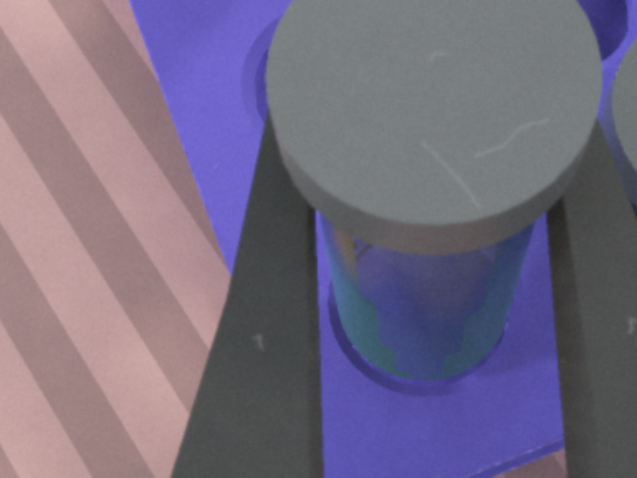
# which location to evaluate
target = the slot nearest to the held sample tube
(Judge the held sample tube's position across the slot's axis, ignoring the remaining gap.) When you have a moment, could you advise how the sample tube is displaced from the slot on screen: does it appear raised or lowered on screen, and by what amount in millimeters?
Lowered, 1 mm

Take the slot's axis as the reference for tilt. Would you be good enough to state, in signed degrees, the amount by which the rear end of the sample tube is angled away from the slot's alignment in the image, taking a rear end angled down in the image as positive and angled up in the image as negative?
-3.9°

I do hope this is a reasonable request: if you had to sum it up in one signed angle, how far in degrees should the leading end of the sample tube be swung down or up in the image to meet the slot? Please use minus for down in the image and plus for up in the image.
+3.9°
